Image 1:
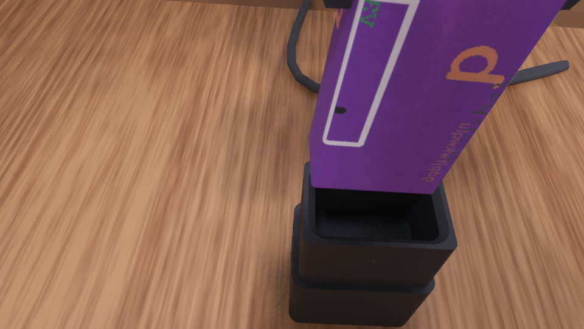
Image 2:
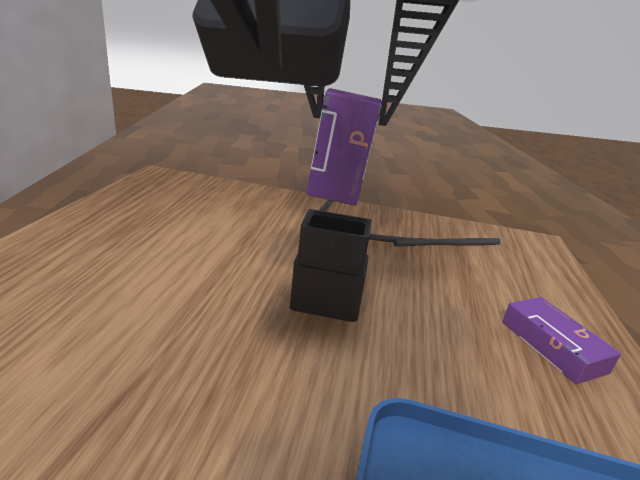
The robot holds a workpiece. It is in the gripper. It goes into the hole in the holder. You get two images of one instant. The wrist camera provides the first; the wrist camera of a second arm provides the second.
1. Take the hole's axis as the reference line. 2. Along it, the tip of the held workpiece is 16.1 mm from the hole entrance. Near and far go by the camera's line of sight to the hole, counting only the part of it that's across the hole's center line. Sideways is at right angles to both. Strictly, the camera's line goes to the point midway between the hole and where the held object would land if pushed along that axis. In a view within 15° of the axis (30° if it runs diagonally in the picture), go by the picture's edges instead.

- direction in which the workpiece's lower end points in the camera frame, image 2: [-0.19, 0.87, 0.46]
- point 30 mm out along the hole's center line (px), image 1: (403, 127)
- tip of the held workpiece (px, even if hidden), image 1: (368, 165)
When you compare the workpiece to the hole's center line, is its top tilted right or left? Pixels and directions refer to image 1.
right
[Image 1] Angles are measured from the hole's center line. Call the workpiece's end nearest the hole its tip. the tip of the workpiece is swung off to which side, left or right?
left
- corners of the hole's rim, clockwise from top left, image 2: (313, 211), (366, 220), (364, 234), (306, 224)
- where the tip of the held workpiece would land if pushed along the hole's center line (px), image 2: (329, 220)
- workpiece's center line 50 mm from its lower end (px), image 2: (351, 109)
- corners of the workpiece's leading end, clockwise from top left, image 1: (311, 138), (417, 146), (429, 193), (313, 186)
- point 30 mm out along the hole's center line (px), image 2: (344, 174)
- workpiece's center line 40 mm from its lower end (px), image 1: (431, 20)
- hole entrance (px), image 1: (376, 202)
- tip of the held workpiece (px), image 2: (332, 195)
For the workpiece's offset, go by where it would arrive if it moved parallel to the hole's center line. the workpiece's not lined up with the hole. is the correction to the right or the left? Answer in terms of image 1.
to the right
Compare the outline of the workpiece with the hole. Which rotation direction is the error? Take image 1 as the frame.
Counterclockwise
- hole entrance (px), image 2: (337, 222)
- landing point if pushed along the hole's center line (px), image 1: (357, 201)
